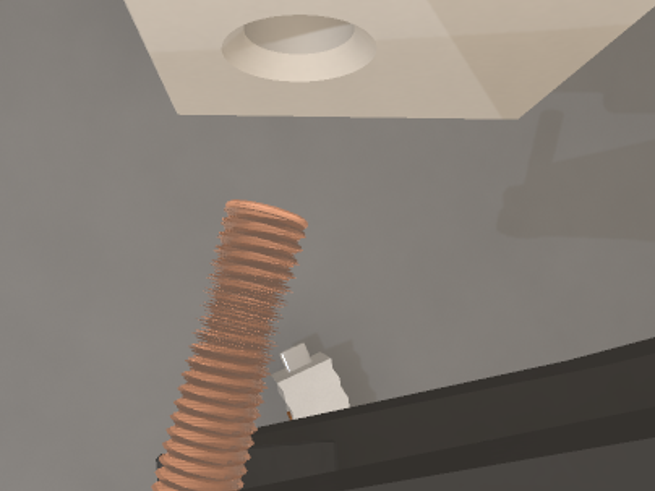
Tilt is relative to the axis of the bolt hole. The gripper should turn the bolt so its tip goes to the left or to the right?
So the tip goes to the left.
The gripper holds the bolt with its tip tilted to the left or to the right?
The tip is tilted to the right.
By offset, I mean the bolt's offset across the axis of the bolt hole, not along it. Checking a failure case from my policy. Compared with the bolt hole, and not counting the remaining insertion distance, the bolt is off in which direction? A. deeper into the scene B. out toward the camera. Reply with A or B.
A
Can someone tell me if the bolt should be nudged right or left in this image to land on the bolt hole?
It should be nudged right.
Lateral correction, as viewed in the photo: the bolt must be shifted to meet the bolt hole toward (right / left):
Right
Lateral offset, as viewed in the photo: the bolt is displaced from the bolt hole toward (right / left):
Left
